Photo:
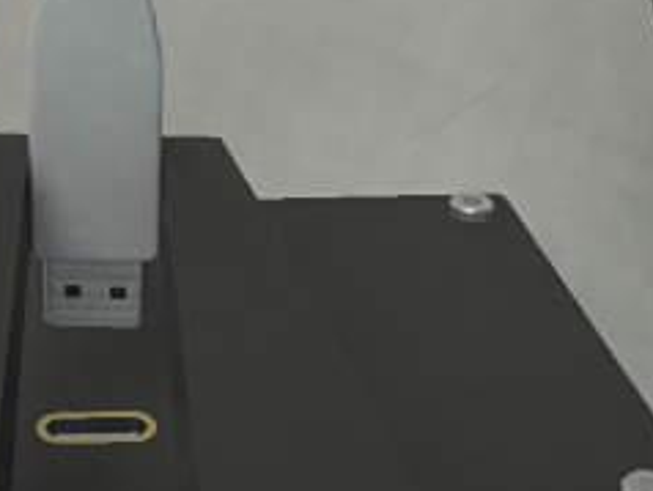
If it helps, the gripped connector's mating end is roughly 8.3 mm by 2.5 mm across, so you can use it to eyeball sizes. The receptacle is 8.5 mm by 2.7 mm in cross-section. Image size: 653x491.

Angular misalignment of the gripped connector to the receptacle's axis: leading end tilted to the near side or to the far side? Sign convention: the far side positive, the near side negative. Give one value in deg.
0
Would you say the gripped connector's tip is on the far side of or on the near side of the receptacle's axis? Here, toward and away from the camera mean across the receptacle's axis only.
near side
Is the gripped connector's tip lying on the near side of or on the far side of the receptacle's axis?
near side
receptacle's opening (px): (96, 427)
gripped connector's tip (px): (95, 321)
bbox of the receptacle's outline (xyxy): [45, 417, 147, 438]
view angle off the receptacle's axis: 56°
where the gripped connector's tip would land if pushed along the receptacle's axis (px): (96, 433)
